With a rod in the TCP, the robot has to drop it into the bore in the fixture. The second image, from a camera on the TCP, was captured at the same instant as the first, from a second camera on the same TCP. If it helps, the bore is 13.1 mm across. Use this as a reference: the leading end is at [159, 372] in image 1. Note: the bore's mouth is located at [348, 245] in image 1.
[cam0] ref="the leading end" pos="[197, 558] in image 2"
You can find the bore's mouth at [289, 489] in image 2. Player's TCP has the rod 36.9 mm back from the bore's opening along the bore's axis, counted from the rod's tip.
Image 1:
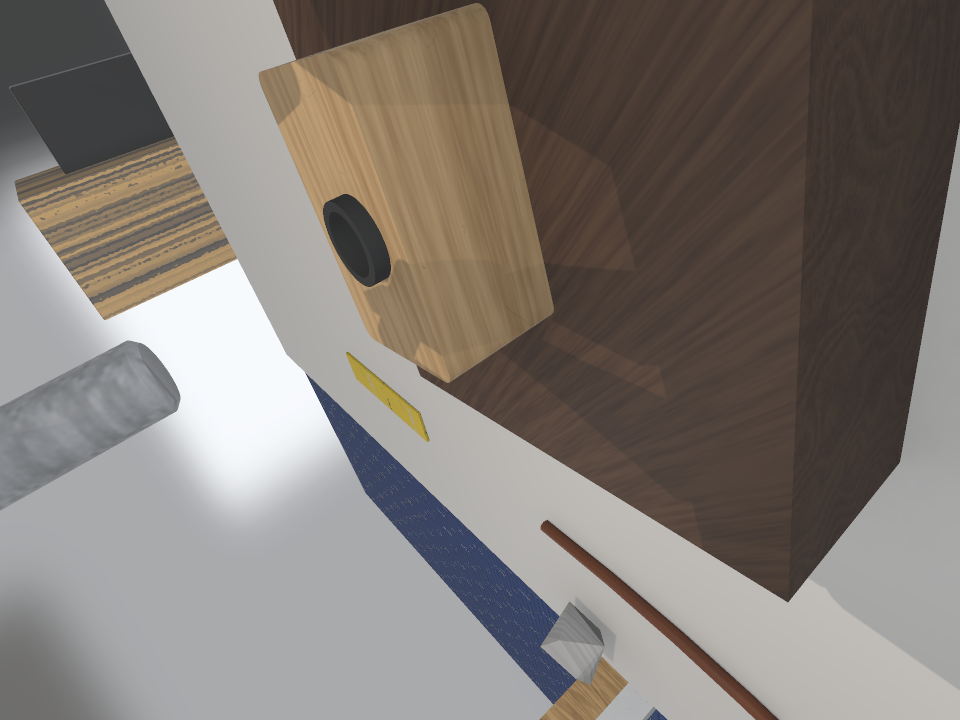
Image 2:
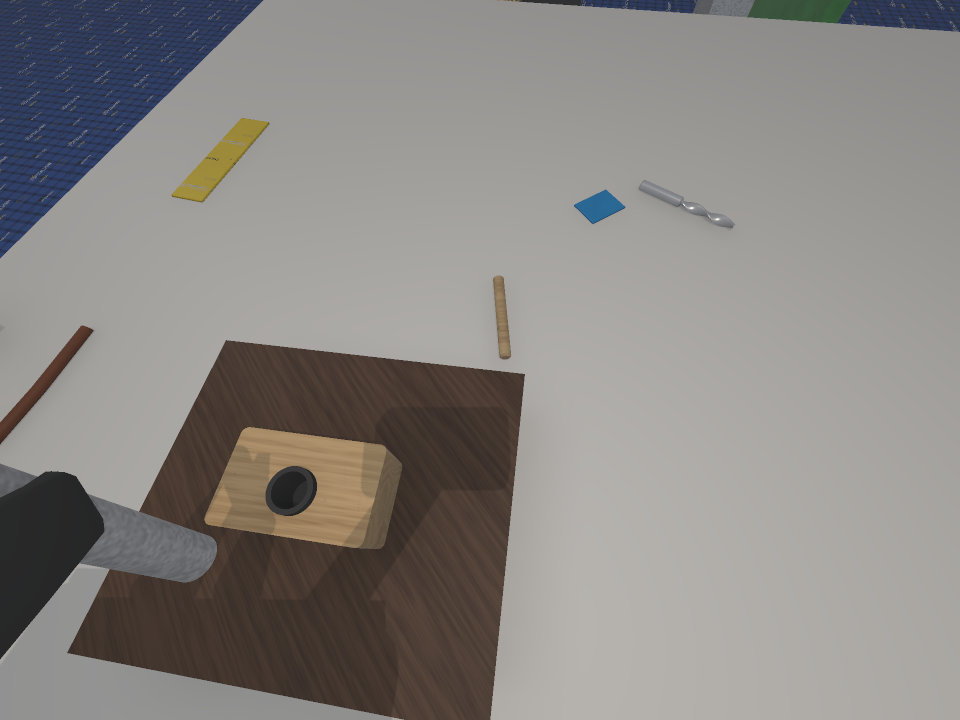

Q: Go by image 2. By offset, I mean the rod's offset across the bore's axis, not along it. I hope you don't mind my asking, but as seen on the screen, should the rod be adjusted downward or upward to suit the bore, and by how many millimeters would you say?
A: Upward, 21.5 mm
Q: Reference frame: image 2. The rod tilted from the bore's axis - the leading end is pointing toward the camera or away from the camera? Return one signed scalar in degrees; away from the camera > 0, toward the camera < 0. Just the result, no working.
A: -4
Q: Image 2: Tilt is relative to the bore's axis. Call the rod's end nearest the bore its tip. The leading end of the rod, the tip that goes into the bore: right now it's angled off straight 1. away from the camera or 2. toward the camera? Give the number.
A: 2
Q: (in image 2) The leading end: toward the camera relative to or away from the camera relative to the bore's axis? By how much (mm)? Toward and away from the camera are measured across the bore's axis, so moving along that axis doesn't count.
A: toward, 3.1 mm
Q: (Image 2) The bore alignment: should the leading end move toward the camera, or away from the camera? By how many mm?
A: away, 3.1 mm
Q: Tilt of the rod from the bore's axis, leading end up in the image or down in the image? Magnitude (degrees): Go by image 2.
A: down, 9 degrees
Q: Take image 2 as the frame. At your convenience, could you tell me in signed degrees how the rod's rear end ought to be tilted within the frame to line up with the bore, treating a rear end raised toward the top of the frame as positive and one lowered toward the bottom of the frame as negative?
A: -9°
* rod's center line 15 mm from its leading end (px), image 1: [39, 437]
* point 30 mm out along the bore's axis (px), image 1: [190, 324]
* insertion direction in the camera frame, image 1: [0.76, -0.50, 0.40]
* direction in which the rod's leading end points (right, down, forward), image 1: [0.83, -0.51, 0.24]
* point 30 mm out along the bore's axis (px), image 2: [239, 473]
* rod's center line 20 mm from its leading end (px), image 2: [131, 541]
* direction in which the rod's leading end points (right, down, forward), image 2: [0.08, 0.59, 0.80]
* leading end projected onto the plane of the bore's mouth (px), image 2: [274, 558]
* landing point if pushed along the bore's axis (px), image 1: [400, 247]
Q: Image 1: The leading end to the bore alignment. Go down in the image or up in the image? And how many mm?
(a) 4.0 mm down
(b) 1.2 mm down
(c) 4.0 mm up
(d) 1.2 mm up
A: c
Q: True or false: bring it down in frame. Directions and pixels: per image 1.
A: False
